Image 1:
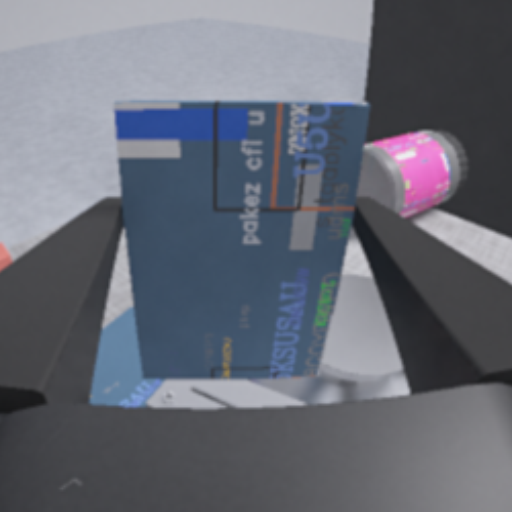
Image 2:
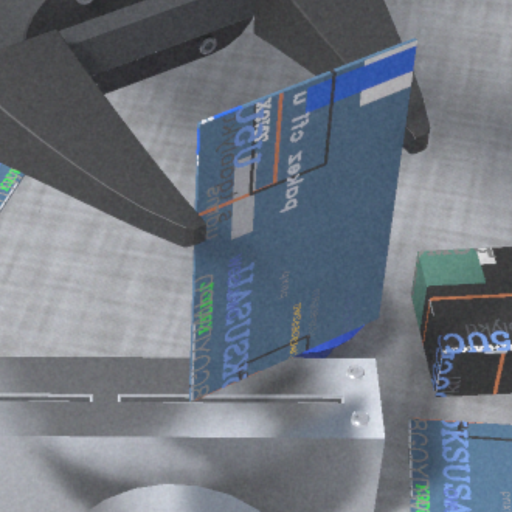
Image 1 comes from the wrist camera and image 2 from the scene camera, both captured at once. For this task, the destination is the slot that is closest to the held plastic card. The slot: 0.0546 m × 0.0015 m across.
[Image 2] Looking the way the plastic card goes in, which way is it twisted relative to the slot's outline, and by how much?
Counterclockwise, 31°
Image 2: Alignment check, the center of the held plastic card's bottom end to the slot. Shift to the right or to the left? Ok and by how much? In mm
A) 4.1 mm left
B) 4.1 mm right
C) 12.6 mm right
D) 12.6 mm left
D
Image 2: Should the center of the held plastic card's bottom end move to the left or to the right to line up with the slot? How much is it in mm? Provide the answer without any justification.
12.6 mm left
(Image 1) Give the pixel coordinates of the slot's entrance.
(265, 420)
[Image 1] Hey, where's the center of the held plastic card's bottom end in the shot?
(231, 379)
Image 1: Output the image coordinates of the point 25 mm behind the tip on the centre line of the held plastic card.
(234, 321)
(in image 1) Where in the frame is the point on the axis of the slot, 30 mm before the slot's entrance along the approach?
(274, 360)
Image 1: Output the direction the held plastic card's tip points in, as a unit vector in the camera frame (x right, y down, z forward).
[0.00, 0.89, 0.46]
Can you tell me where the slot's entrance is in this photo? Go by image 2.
(230, 398)
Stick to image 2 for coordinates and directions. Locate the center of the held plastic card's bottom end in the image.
(285, 359)
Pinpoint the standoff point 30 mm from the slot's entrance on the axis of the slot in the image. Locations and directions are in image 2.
(235, 314)
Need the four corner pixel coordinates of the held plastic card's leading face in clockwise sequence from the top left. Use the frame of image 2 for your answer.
(193, 398), (371, 318), (374, 321), (195, 400)
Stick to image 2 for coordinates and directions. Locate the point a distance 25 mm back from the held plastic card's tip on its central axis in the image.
(292, 286)
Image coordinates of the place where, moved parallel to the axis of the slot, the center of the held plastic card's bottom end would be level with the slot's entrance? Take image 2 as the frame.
(282, 398)
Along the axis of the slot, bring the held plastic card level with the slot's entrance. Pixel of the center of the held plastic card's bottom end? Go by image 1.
(229, 405)
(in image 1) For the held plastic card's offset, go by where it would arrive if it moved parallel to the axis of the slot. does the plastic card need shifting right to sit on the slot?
yes
